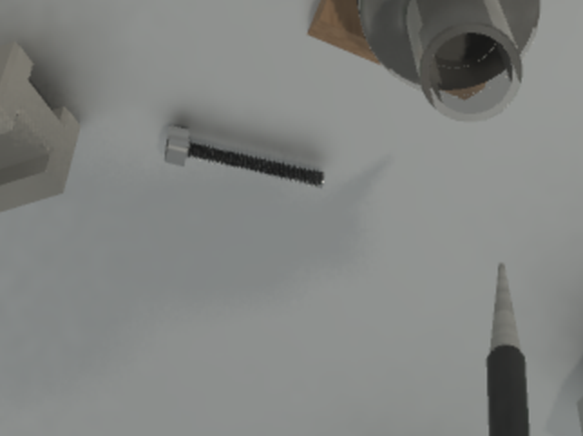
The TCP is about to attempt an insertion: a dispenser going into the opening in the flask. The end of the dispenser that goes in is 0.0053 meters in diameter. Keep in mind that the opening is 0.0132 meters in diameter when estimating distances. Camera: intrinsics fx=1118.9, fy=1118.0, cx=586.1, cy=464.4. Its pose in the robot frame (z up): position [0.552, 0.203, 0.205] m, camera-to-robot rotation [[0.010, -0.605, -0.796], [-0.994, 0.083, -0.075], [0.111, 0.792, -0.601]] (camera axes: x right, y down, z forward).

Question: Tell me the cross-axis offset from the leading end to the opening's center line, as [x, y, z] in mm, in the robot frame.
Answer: [31.3, 1.9, -5.1]
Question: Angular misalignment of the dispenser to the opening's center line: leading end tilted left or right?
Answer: right
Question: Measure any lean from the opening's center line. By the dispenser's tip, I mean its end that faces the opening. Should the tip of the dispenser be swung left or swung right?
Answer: It should be swung left.
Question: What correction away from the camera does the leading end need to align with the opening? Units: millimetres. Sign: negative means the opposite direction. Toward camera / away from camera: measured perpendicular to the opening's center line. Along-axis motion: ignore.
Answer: -31.5
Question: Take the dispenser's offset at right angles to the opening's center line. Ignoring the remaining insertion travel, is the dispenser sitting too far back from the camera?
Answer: Yes.
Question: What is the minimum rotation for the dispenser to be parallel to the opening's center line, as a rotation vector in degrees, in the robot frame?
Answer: [7, 11, 0]
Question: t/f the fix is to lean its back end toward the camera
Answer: true
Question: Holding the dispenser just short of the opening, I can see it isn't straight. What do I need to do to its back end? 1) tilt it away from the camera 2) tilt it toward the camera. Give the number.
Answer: 2
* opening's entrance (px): (471, 74)
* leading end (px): (501, 264)
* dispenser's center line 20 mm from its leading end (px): (505, 351)
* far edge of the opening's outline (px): (482, 112)
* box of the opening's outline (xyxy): [429, 32, 512, 113]
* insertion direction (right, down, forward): [-0.21, -0.67, 0.71]
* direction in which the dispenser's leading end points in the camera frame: [-0.08, -0.81, 0.58]
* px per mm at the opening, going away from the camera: 6.1
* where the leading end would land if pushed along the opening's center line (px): (496, 246)
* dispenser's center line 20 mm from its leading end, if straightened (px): (520, 332)
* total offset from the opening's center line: 31.8 mm
